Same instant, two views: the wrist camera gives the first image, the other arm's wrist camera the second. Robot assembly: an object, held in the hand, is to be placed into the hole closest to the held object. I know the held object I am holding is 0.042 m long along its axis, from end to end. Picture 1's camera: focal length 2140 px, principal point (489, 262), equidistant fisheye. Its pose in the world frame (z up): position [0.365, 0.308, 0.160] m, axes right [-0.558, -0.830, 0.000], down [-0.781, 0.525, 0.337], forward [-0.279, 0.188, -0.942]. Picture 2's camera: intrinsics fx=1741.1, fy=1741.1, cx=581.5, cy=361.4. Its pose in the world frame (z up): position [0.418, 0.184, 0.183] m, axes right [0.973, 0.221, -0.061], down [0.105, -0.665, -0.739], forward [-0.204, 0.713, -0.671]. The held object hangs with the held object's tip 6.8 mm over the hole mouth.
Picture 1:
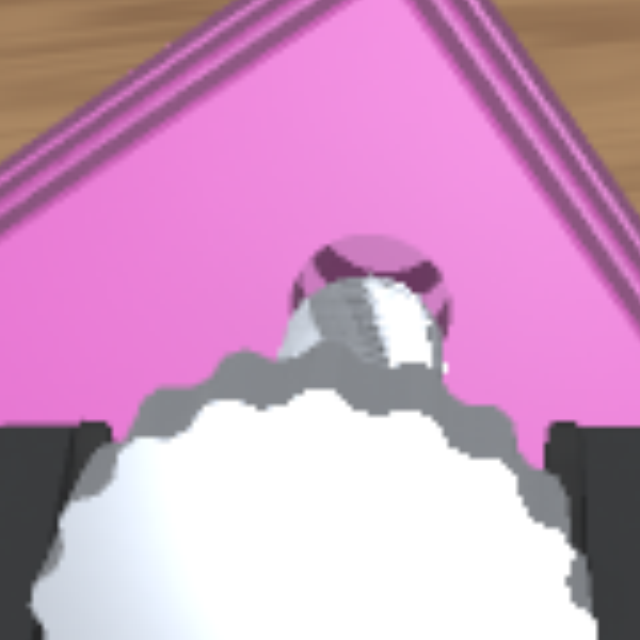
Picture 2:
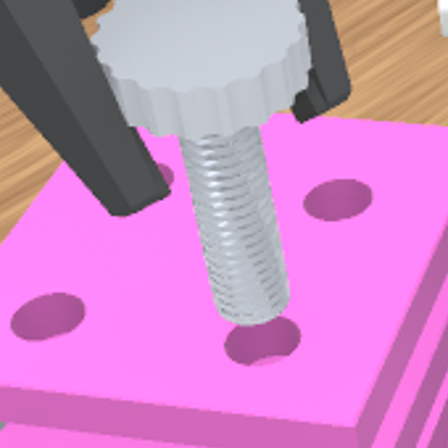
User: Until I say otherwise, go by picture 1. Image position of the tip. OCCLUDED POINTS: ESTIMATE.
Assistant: (364, 351)
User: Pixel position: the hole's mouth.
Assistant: (370, 310)
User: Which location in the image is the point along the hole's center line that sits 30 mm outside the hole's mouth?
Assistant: (339, 522)
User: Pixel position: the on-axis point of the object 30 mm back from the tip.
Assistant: (329, 545)
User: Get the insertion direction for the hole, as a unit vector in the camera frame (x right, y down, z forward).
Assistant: [0.00, -0.34, 0.94]
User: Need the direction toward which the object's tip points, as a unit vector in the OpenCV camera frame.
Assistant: [0.00, -0.27, 0.96]
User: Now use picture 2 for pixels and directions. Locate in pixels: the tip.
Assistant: (253, 301)
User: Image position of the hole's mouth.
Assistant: (262, 340)
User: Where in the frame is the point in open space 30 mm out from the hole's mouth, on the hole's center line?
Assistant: (217, 155)
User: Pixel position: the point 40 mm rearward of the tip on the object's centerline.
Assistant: (202, 46)
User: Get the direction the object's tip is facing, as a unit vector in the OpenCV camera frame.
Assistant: [0.01, 0.70, 0.71]
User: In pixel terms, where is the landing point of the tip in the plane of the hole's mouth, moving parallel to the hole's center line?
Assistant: (262, 339)
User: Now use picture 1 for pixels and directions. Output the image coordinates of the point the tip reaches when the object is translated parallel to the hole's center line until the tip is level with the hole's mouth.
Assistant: (369, 311)
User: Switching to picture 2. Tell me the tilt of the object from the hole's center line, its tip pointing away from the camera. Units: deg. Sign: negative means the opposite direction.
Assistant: 4
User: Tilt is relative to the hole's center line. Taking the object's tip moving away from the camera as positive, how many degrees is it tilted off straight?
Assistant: 4°
